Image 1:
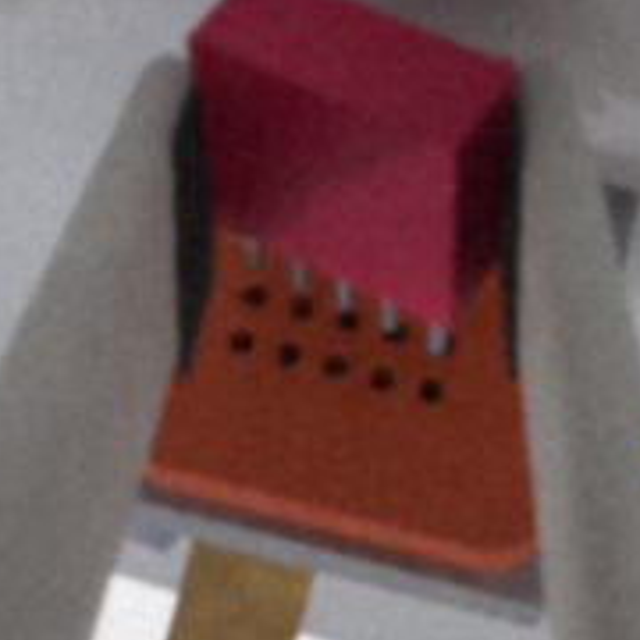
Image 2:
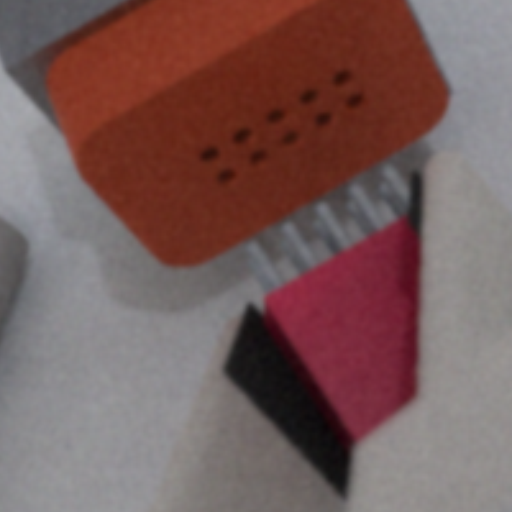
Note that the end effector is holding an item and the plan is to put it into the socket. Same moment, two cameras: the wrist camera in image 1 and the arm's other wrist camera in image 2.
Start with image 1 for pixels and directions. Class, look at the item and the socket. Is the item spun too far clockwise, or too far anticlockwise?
clockwise
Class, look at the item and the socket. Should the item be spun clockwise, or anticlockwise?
anticlockwise
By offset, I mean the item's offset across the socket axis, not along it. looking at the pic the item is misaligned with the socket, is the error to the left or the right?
to the right
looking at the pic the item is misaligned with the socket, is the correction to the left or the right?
to the left
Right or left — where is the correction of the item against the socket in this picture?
Left
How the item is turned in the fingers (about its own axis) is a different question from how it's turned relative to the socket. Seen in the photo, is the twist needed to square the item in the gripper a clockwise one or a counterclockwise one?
It's a counterclockwise twist.
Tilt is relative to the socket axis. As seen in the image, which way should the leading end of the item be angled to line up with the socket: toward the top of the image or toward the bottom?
top
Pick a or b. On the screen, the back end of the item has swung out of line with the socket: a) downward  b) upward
b
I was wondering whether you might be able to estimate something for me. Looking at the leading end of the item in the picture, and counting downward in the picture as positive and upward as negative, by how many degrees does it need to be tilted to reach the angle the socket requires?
-22°
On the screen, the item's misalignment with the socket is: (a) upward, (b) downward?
(a) upward
